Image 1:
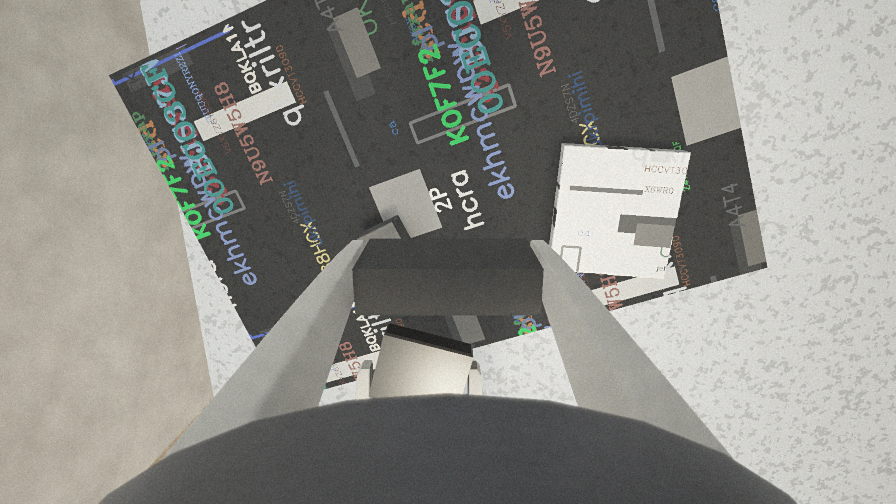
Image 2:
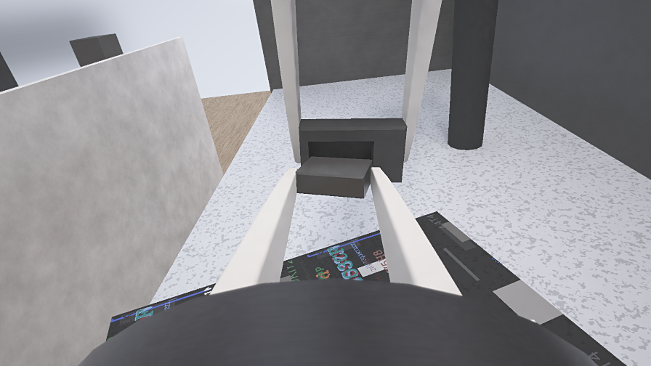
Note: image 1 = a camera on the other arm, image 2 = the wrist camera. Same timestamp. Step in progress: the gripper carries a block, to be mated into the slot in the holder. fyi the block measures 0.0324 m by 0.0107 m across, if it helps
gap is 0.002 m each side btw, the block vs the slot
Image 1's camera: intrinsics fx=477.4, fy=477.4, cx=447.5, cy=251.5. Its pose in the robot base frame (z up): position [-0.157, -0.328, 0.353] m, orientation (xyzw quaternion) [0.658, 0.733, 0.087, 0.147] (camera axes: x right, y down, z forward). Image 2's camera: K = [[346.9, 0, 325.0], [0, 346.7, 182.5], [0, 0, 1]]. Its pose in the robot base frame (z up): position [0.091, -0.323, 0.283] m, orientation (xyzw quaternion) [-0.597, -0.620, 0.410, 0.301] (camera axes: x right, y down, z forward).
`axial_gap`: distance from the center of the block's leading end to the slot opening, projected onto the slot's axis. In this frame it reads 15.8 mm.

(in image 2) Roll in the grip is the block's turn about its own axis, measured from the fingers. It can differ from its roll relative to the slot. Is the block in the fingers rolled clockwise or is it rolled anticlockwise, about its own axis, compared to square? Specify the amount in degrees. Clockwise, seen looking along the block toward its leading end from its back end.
anticlockwise, 1.2 degrees

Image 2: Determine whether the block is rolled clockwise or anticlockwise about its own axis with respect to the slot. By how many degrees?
anticlockwise, 1.9 degrees

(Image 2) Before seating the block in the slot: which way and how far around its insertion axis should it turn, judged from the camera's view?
clockwise 1.9°

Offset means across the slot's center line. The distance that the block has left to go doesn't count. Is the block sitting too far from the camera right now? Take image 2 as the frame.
Yes

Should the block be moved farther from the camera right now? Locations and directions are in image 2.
No

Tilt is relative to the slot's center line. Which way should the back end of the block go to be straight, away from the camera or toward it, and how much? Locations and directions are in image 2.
Away from the camera, 6.1 degrees.

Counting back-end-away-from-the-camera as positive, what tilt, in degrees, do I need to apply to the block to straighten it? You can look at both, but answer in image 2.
6.1 degrees
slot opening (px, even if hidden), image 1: [429, 298]
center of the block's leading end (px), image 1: [430, 338]
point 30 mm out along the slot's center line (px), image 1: [430, 374]
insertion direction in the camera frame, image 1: [0.00, -0.95, -0.30]
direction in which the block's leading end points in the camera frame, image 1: [0.25, -0.95, -0.20]
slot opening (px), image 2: [340, 153]
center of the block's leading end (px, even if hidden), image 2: [341, 167]
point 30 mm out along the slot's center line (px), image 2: [342, 177]
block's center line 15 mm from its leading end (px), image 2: [334, 177]
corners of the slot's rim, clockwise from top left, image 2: [308, 141], [374, 141], [372, 165], [309, 165]
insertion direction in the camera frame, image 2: [0.02, -0.46, 0.89]
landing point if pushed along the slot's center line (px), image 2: [340, 155]
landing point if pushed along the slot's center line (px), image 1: [429, 297]

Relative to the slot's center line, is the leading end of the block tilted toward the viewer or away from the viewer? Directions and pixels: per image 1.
away

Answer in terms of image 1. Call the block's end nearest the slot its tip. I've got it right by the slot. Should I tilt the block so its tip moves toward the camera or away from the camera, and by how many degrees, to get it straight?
Tip toward the camera, 4.6°

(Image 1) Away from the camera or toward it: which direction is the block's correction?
Toward the camera.

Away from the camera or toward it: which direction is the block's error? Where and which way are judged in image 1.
Away from the camera.
